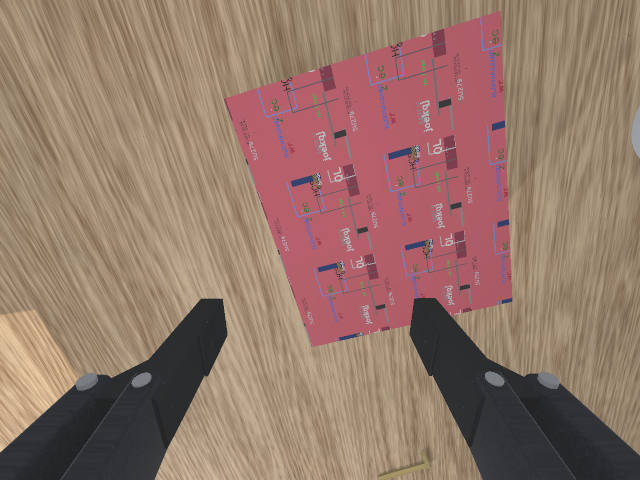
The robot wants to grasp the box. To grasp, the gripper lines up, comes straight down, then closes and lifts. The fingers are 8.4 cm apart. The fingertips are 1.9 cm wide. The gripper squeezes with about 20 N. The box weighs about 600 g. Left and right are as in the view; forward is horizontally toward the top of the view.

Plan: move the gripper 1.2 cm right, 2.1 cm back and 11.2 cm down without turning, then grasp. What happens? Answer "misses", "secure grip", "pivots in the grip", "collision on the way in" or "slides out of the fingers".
collision on the way in
